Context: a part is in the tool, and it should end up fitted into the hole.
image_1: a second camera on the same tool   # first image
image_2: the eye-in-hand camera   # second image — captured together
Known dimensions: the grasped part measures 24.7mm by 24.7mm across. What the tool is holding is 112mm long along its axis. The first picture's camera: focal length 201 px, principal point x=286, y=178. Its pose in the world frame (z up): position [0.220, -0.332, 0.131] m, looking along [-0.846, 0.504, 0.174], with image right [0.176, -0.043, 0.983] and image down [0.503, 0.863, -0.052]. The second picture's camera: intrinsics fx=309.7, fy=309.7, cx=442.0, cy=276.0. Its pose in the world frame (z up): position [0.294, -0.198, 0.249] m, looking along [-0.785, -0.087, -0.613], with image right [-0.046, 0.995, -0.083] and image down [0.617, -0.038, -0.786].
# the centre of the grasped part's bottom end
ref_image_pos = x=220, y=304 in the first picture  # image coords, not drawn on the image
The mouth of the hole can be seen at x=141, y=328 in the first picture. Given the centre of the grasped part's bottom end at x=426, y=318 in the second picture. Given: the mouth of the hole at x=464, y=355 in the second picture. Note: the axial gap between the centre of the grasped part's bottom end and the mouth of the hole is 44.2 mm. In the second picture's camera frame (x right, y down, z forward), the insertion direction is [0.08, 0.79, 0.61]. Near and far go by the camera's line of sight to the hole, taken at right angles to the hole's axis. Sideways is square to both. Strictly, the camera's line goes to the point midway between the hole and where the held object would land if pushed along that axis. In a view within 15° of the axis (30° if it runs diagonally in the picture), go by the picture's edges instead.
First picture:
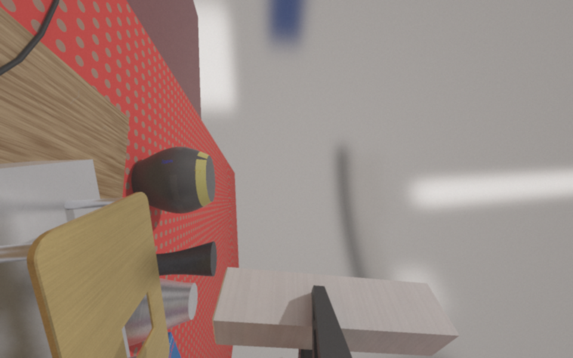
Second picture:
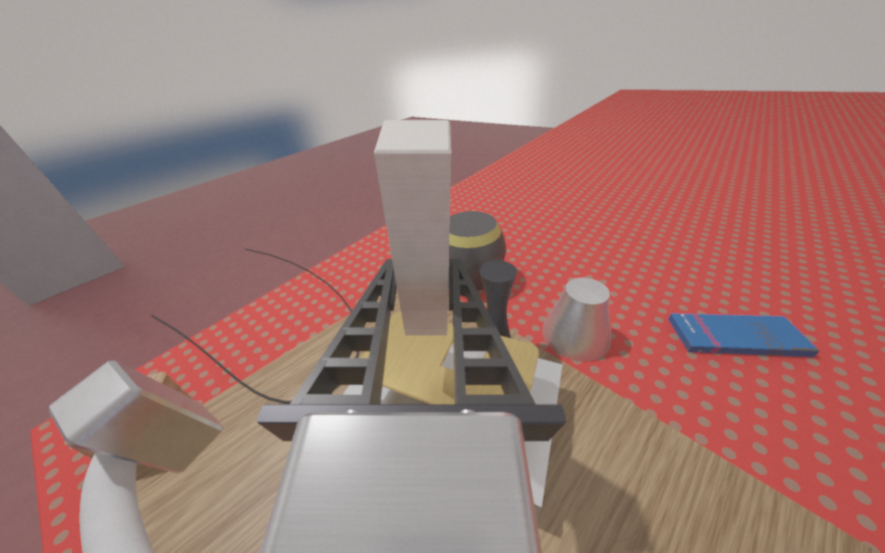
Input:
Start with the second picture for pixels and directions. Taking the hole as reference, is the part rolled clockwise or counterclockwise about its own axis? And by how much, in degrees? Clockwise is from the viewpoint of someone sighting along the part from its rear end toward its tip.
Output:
counterclockwise, 23°
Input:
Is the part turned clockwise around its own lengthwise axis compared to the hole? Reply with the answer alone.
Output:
no
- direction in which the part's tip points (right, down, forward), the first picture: [-0.99, -0.11, -0.07]
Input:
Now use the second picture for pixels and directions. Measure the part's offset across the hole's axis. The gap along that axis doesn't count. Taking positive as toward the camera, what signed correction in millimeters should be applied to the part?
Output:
-3.0 mm
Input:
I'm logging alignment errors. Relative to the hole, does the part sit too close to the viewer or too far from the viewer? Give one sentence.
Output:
It sits too close to the viewer.
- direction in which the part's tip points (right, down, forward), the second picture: [0.00, 0.67, 0.74]
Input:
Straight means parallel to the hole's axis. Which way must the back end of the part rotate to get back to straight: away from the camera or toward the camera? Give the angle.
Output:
Away from the camera, 10°
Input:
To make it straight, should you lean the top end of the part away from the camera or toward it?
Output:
away
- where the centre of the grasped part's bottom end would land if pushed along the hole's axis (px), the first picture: x=121, y=319
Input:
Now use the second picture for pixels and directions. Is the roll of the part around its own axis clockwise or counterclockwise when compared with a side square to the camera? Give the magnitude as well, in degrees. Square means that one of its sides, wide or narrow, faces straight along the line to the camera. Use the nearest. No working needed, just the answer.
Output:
clockwise, 5°
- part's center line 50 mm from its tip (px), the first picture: x=318, y=310
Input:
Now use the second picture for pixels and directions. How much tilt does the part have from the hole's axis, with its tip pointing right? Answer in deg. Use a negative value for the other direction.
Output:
-4
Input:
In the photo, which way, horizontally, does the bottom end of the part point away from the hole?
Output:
Left
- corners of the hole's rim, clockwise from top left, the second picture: x=454, y=338, x=487, y=346, x=476, y=375, x=441, y=365
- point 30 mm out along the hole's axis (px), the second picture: x=462, y=326
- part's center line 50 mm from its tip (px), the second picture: x=423, y=261
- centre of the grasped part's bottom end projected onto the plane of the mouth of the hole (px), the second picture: x=434, y=362
